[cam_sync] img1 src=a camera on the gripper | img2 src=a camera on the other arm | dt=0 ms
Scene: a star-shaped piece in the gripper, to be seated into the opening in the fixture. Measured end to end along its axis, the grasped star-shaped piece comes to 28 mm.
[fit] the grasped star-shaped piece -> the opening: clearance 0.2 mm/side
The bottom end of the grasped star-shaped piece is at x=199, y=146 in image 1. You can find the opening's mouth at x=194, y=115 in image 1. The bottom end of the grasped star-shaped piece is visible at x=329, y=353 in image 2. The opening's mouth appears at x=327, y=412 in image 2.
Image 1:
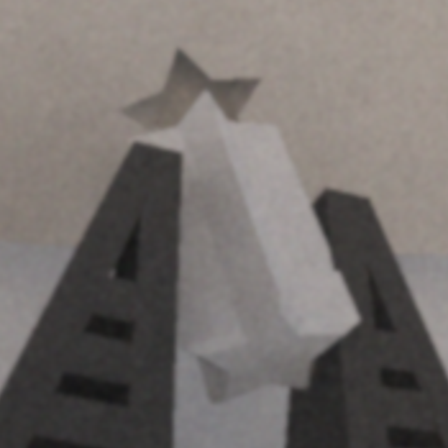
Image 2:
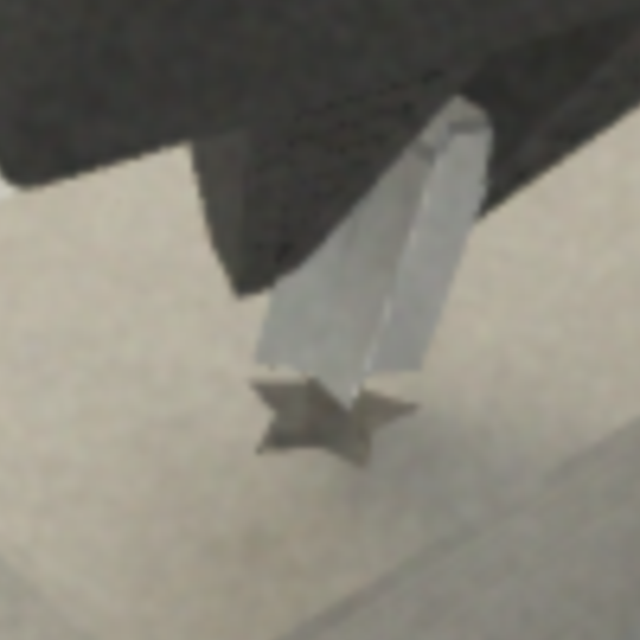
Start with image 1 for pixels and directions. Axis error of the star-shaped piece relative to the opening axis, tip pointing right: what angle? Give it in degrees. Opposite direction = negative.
-5
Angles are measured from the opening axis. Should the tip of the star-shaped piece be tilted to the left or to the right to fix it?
The tip should be tilted to the right.
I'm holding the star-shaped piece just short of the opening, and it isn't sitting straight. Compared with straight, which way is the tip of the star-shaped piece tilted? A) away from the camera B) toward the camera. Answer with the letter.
B
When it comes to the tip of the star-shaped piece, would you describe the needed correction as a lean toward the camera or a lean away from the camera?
Away
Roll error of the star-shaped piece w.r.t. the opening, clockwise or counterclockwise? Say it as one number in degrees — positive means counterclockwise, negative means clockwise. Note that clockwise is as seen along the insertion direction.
-13
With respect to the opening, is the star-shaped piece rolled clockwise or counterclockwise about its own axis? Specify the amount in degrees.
clockwise, 13°
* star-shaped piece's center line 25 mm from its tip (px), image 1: x=261, y=330
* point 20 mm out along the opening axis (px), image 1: x=213, y=217
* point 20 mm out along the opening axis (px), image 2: x=334, y=231
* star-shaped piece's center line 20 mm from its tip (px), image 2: x=387, y=175
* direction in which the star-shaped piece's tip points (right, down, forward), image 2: [-0.23, 0.67, 0.71]
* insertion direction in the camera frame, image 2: [-0.01, 0.71, 0.71]
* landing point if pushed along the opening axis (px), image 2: x=326, y=412
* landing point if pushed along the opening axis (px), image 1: x=194, y=114
